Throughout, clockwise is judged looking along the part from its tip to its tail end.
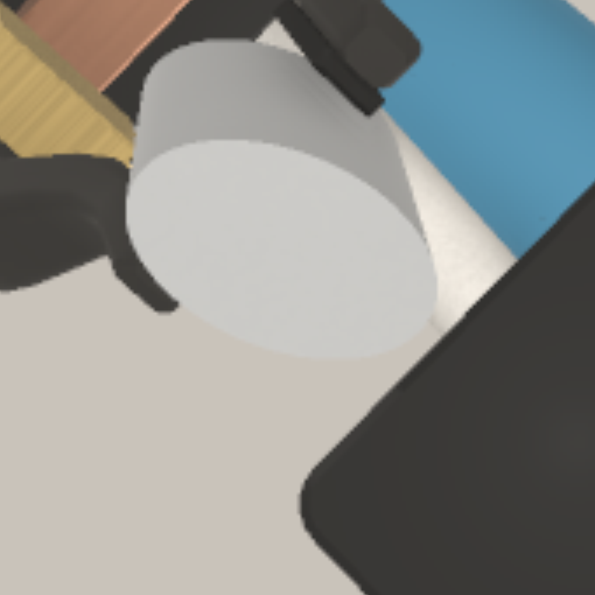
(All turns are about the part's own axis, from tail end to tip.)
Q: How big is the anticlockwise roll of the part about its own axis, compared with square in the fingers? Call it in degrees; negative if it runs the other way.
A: 20

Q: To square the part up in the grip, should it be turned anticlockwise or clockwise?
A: Clockwise
